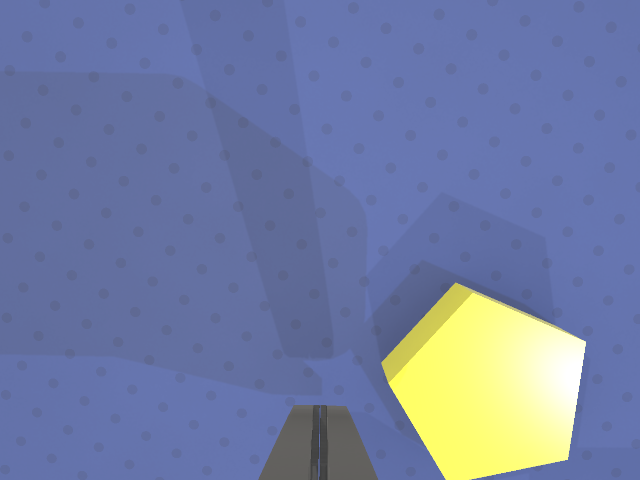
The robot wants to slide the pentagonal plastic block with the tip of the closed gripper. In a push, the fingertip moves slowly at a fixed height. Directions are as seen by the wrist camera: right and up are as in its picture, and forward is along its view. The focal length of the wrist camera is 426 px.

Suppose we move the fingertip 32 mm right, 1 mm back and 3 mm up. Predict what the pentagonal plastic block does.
It slides along with almost no turn.

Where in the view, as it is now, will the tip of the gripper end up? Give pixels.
(430, 401)
